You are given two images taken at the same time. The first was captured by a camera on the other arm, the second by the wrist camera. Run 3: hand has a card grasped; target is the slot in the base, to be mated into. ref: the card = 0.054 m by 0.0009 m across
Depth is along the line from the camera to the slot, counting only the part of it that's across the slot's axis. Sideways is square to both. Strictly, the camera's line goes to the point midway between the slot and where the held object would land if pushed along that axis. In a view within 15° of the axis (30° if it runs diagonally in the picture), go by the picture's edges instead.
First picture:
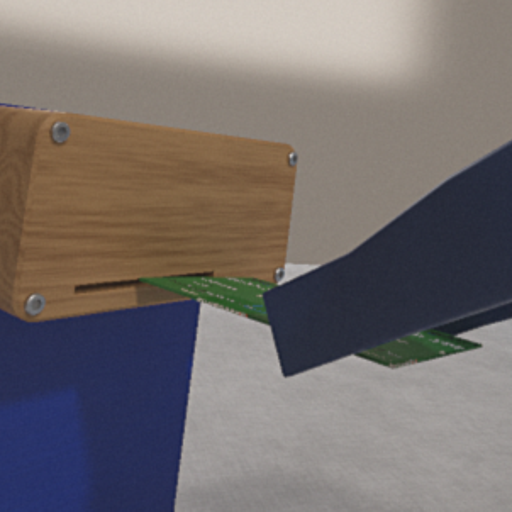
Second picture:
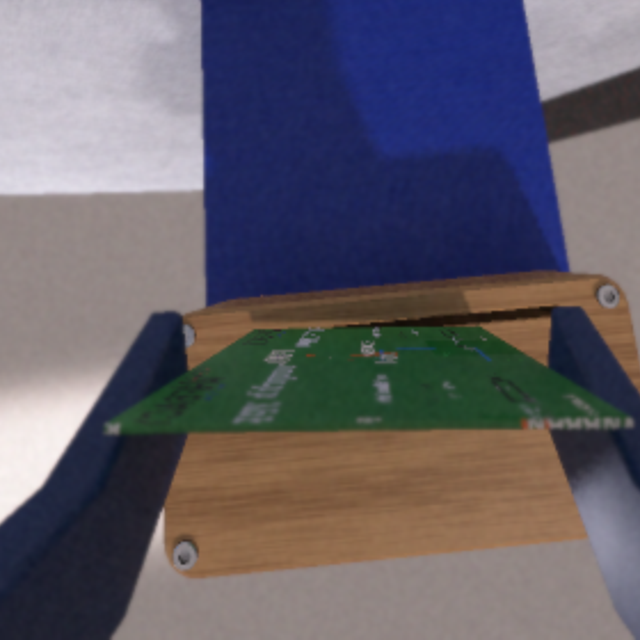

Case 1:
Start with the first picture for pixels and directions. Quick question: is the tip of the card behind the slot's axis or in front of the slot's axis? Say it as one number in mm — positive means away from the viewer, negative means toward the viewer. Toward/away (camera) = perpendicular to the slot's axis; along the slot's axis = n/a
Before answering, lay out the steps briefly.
Tip at (201, 278), slot at (152, 281)
Gap along the axis ≈ 2.3 mm
Pushed straight in, it lands at (196, 277)
Its miss has a component of 40.2 px away from the viewer
Scale that way ≈ 2.18 px/mm
Offset = 40.2 / 2.18 = 18.4 mm
=> 18.4
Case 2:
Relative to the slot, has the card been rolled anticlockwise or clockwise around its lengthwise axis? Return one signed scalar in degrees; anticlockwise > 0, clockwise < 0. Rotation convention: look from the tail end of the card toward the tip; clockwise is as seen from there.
-4
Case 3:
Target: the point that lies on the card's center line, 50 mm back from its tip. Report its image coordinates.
(325, 317)
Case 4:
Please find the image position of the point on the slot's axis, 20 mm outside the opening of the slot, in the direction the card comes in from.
(197, 297)
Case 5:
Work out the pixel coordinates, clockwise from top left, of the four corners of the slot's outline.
(76, 286), (214, 271), (213, 278), (75, 294)
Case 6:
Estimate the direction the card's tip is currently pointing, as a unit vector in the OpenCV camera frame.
[-0.78, -0.05, 0.63]
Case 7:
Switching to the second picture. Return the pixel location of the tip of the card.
(367, 329)
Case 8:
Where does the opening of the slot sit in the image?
(446, 321)
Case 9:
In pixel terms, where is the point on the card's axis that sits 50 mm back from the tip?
(367, 365)
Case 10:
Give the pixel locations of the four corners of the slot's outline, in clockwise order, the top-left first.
(332, 326), (557, 305), (559, 315), (333, 336)
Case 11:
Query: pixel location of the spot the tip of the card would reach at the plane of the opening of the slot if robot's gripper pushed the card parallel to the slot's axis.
(367, 328)
